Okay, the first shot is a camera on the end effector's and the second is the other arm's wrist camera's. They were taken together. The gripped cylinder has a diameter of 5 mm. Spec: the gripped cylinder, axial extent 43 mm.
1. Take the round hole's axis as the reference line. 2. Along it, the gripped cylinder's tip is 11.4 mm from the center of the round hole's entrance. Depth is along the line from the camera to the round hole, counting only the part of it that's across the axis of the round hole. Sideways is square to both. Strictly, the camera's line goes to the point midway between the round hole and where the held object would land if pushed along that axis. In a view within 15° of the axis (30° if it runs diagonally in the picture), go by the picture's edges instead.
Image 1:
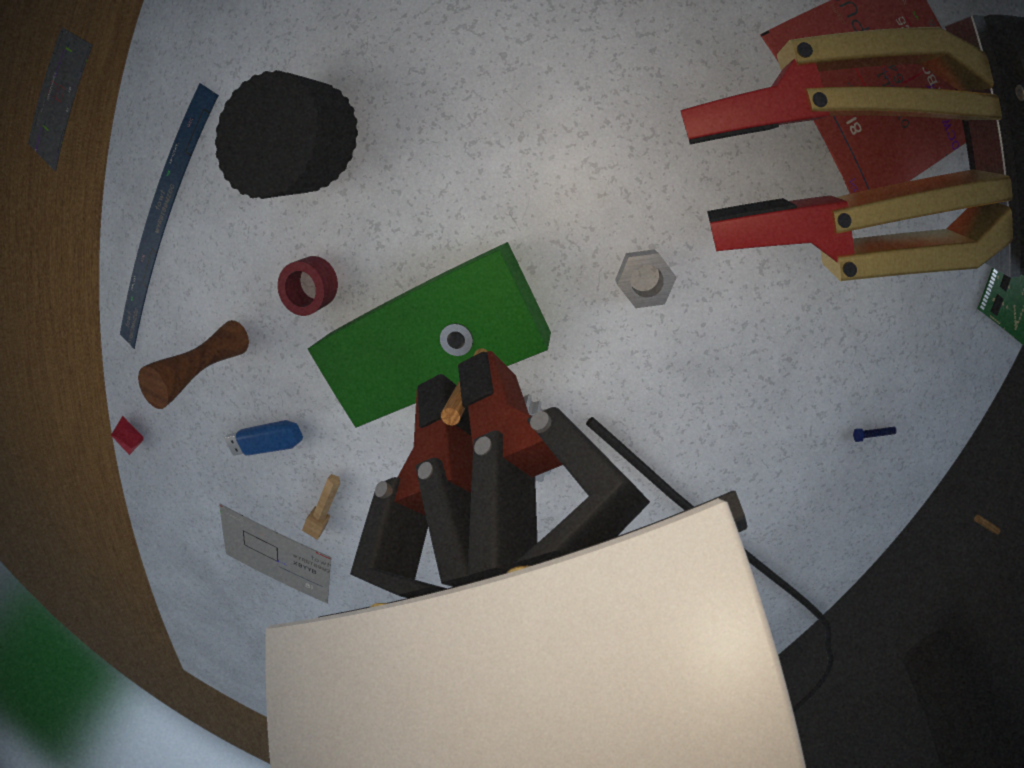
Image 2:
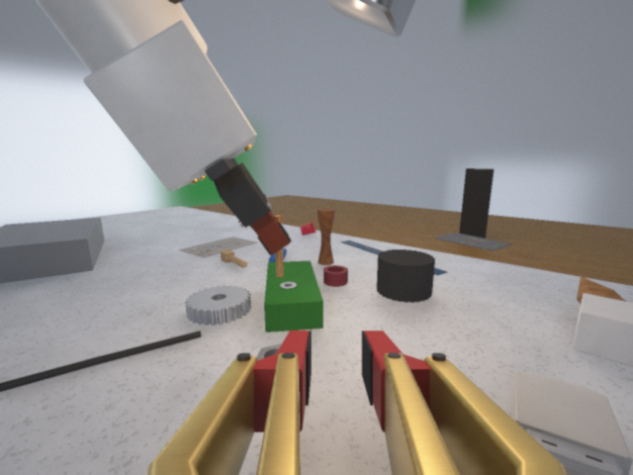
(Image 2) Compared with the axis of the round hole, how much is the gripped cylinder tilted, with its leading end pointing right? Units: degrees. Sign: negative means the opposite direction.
0
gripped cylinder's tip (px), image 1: (482, 355)
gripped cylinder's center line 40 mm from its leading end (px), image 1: (453, 410)
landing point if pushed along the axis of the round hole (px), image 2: (280, 290)
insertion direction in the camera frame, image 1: [0.13, -0.42, 0.90]
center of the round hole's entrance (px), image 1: (455, 340)
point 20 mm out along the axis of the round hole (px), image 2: (287, 259)

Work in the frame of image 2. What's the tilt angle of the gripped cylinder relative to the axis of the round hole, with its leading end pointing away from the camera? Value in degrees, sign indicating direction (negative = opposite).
0
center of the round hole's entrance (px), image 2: (288, 285)
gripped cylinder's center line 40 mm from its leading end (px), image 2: (277, 220)
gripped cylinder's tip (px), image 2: (279, 275)

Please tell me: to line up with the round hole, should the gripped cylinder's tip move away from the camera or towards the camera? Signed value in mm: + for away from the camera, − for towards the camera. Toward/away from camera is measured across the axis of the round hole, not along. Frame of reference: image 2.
+10.3
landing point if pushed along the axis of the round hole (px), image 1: (488, 343)
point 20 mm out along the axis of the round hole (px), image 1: (441, 360)
